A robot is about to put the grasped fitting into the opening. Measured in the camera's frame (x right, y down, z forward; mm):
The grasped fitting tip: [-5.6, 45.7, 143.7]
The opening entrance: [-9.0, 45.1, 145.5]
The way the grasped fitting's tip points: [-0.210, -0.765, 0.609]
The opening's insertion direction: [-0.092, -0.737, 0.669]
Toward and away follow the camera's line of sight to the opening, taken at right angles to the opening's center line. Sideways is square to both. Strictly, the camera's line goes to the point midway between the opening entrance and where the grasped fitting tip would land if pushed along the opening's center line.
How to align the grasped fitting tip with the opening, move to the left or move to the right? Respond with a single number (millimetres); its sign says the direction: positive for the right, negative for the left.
-3.2
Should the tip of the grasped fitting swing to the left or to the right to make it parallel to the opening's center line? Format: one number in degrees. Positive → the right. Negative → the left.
+7
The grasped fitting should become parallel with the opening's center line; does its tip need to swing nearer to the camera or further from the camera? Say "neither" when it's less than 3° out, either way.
further
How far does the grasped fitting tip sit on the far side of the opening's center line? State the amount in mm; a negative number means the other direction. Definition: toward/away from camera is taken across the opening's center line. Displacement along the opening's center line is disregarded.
-1.0
